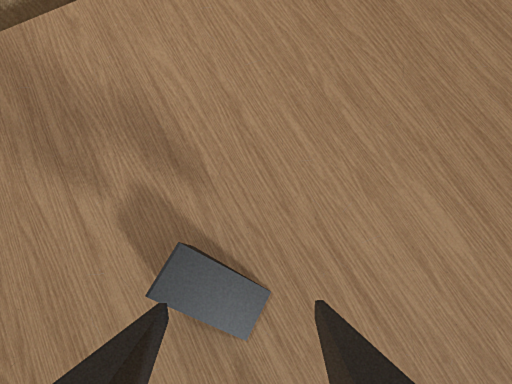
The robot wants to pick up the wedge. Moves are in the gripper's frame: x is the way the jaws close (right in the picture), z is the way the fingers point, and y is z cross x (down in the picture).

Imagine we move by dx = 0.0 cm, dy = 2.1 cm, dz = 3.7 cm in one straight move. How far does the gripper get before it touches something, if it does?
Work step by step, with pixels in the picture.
Path of the gripper's tip: (241, 309) to (245, 299)
Height above the table: 6.5 cm to 2.2 cm
After 3.4 cm, a finger hits the wedge at (179, 310).
Answer: About 3.4 cm
